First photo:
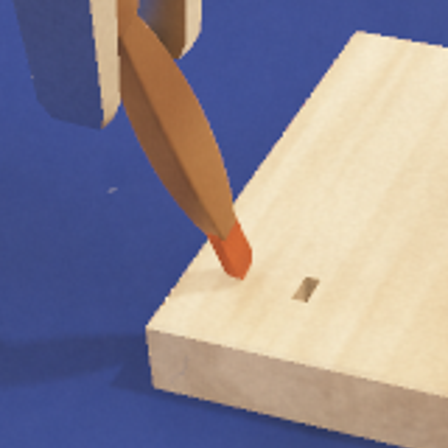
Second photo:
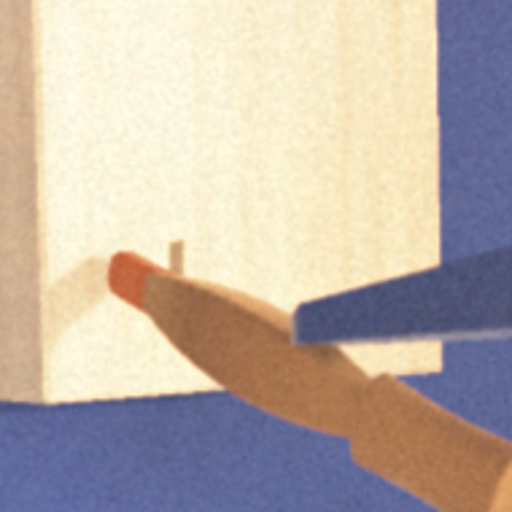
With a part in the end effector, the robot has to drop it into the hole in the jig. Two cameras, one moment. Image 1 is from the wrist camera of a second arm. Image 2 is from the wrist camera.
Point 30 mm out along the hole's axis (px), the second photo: (466, 256)
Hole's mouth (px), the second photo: (176, 264)
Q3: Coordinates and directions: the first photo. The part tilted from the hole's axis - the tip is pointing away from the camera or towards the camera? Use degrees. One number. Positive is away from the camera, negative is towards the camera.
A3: 12
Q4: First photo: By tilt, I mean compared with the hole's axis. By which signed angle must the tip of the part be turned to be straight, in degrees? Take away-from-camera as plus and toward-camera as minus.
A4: -12°
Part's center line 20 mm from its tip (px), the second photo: (248, 346)
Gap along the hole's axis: 0.5 mm
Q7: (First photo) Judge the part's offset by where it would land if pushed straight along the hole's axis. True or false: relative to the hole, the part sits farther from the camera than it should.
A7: True
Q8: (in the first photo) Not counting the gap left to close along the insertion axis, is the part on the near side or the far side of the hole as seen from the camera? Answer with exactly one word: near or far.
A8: far
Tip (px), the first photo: (244, 271)
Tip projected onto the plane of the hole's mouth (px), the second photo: (109, 266)
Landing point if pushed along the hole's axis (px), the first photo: (244, 275)
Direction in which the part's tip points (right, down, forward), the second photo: [-0.33, -0.33, 0.88]
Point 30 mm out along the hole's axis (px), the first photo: (291, 19)
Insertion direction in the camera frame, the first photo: [0.01, 0.69, 0.73]
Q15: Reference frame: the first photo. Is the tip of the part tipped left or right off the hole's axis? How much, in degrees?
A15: 15 degrees right
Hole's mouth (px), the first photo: (306, 289)
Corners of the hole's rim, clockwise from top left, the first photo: (305, 276), (320, 279), (306, 302), (291, 298)
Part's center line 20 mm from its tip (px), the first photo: (176, 136)
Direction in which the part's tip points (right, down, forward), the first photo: [0.24, 0.49, 0.84]
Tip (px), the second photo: (112, 266)
